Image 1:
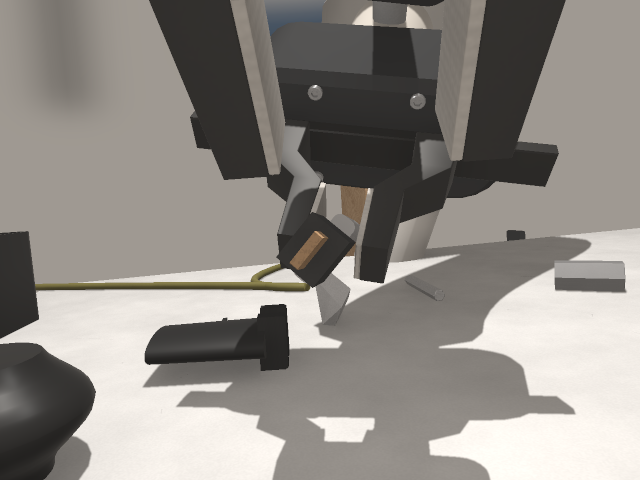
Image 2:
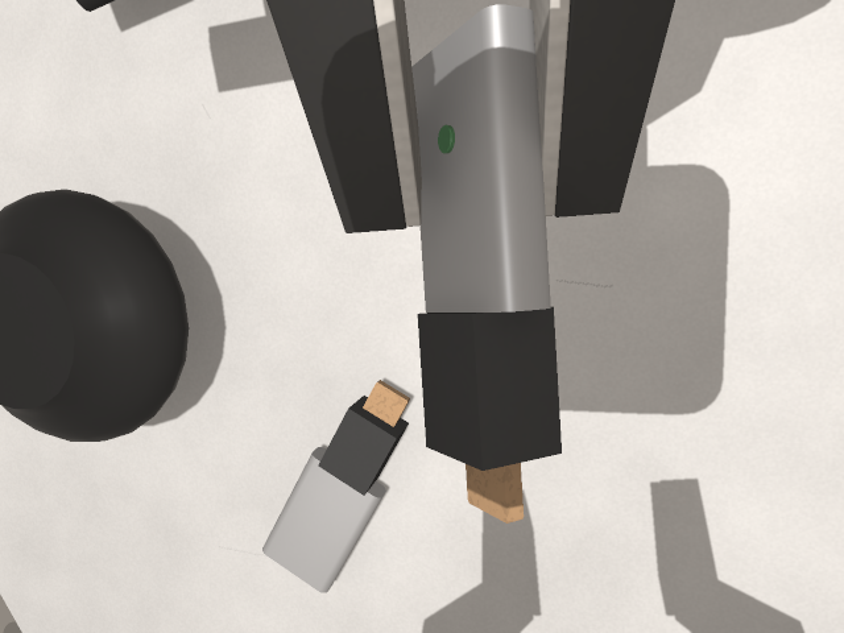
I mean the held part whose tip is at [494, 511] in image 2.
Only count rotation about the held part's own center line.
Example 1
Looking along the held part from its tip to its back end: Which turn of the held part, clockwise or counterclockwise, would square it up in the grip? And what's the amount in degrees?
31.2° counterclockwise
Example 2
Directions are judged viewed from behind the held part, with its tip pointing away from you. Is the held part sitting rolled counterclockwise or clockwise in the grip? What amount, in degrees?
31.2° counterclockwise
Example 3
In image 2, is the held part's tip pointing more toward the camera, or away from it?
away
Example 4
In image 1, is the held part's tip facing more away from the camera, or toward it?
toward
